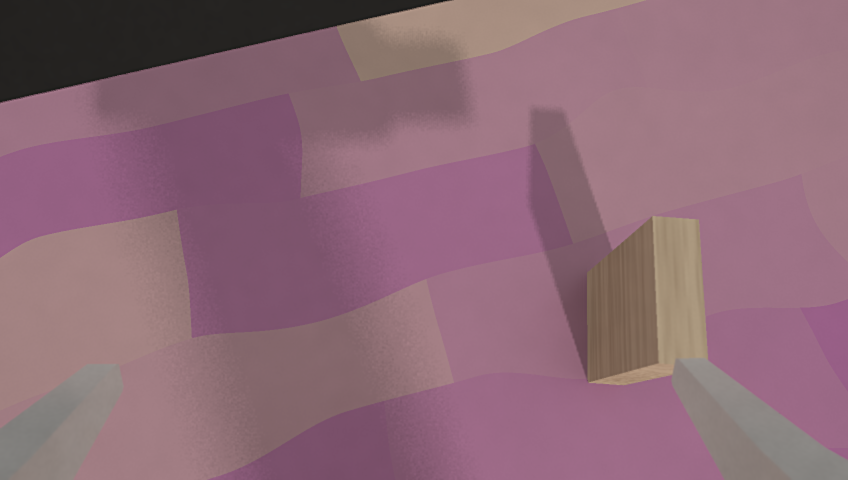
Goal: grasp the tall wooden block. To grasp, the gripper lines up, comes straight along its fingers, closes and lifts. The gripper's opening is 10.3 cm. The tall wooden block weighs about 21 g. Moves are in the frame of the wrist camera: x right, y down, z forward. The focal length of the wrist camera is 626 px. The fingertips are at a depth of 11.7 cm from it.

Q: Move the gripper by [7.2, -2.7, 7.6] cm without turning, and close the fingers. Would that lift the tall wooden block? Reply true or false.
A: true
